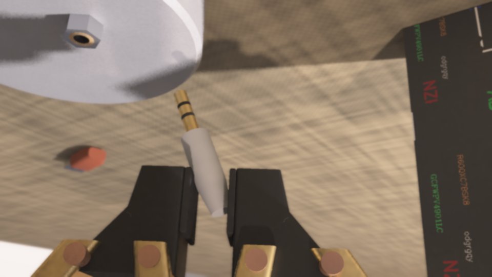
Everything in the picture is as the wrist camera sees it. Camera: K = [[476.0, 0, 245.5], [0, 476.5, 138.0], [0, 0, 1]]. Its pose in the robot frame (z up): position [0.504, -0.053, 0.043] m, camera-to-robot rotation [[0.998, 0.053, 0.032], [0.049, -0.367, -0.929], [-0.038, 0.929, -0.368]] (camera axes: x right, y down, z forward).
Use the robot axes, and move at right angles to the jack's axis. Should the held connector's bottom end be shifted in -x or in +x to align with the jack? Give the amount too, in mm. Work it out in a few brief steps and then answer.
Move right ≈ -26.9 mm, along [0.97, -0.24, 0.00]
Move away from the camera ≈ 7.7 mm, along [-0.24, -0.97, 0.00]
x: -26.9 × 0.97 + 7.7 × -0.24 = -27.9 mm
Final answer: 27.9 mm -x
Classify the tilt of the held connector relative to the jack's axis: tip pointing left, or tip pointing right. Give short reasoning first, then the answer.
Tip at (179, 92)
30 mm back along its center line: (214, 193)
If it were straight, that would be at (168, 205)
The difference has a component of 40.4 px right
At about 4.24 px/mm, that's 40.4 / 4.24 = 9.5 mm
Its tail end leans asin(9.5 / 30) = 18° that way, so its tip points left
Final answer: Left
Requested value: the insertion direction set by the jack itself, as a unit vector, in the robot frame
[0.00, 0.00, -1.00]
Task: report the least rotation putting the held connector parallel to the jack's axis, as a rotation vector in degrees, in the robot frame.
[9, -22, 0]
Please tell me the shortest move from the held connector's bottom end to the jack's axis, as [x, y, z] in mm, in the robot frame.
[-28.0, -1.0, 0.0]
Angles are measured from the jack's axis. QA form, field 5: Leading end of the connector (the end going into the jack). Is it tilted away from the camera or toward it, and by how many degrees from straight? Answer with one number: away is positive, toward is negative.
14°
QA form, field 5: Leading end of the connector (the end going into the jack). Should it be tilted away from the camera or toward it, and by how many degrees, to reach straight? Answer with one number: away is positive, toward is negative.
-14°
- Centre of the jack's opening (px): (81, 39)
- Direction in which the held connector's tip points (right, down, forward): [-0.34, -0.82, 0.47]
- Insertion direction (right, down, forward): [0.04, -0.93, 0.37]
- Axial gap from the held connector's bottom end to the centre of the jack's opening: 15.0 mm
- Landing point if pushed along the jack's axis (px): (184, 43)
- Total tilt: 23 degrees
